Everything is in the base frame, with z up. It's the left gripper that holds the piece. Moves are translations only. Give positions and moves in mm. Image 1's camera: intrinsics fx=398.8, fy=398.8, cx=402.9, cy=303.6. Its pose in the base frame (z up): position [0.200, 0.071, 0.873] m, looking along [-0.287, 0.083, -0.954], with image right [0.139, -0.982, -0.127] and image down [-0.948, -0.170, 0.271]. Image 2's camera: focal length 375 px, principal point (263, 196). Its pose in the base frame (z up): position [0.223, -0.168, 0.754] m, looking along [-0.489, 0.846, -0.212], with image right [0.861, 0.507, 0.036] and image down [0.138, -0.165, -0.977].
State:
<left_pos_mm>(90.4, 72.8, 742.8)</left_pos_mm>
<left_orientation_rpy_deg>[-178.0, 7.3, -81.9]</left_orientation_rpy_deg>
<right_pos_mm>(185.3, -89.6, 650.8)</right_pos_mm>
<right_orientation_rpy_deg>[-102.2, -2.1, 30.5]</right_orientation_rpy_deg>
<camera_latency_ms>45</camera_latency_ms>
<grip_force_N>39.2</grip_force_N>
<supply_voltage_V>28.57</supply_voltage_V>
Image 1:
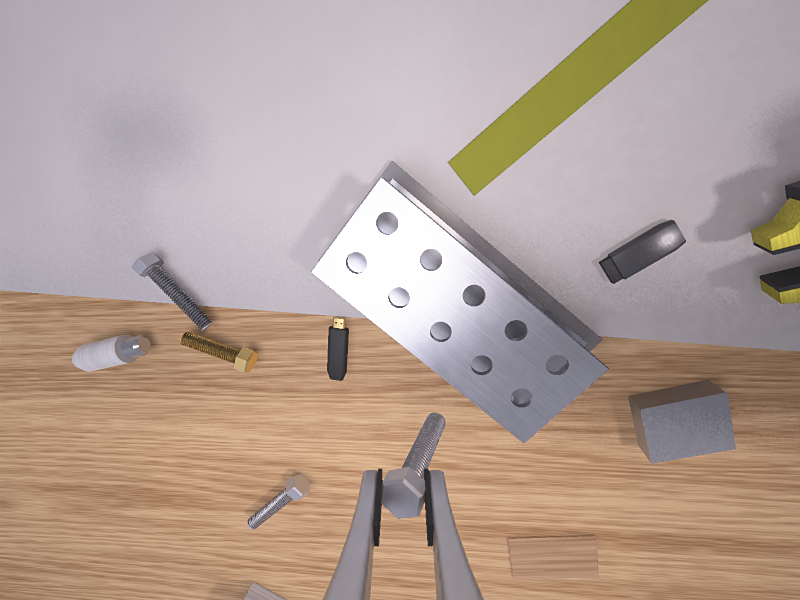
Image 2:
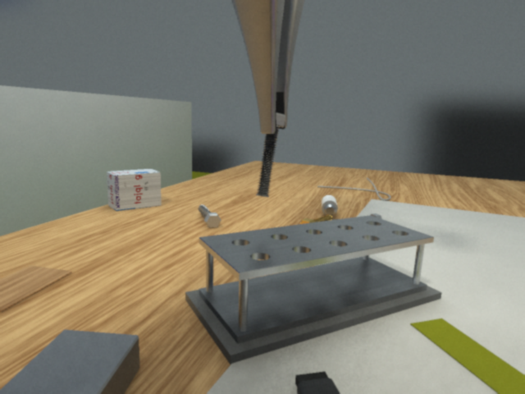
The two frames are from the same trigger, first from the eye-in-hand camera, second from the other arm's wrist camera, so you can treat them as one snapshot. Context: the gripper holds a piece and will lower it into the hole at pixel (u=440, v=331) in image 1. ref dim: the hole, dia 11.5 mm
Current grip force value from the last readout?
39.2 N
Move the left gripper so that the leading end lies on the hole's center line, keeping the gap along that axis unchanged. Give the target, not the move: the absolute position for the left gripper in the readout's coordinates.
(130.1, 77.9, 742.8)
